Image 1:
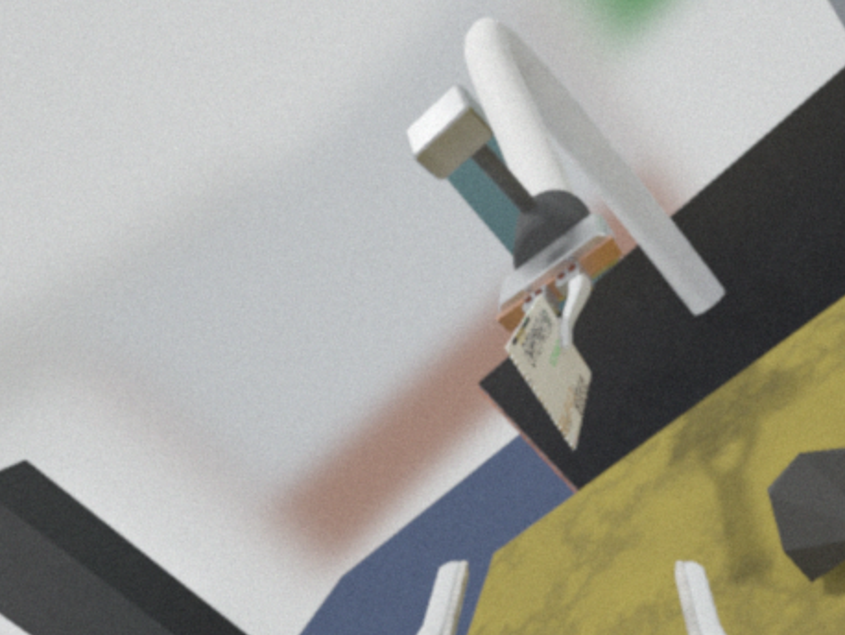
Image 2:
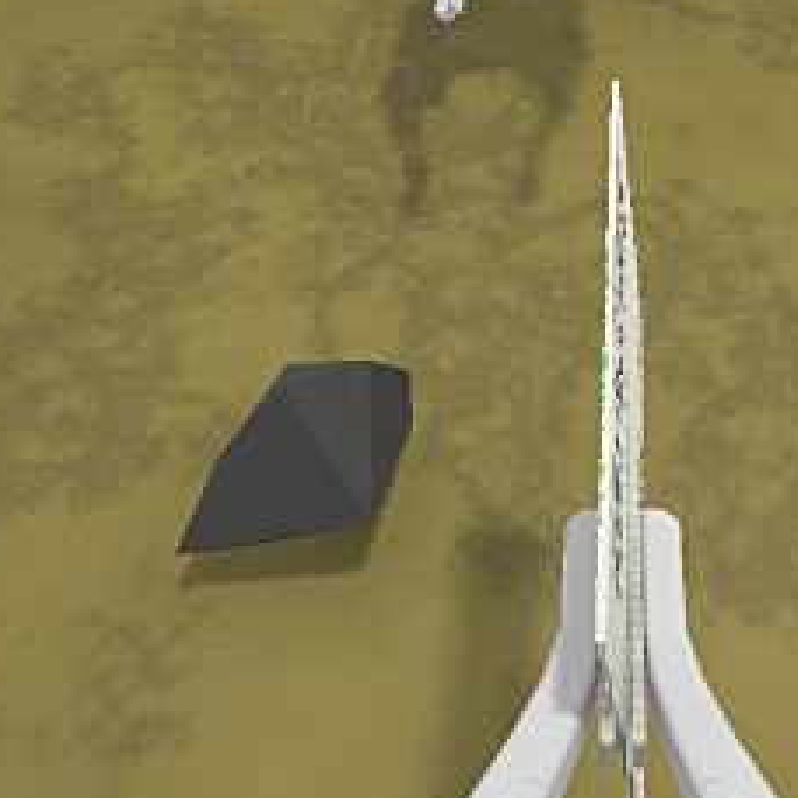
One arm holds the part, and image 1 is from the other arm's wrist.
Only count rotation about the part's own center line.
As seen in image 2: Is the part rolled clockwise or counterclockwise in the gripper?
Counterclockwise

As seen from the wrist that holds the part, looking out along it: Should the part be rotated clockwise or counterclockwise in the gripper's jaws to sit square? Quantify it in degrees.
Clockwise, 4 degrees

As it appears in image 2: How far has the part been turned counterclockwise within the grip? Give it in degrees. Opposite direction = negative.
4
